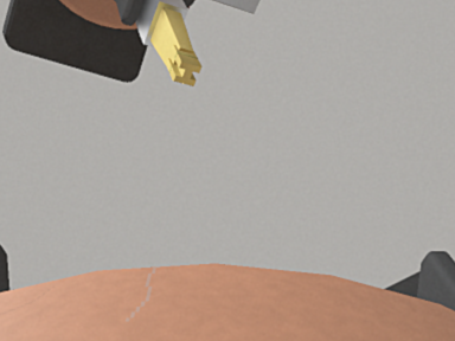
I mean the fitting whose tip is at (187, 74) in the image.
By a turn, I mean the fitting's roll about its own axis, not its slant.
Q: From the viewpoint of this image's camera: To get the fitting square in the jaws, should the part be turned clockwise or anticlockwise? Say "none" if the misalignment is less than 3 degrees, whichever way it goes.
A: none
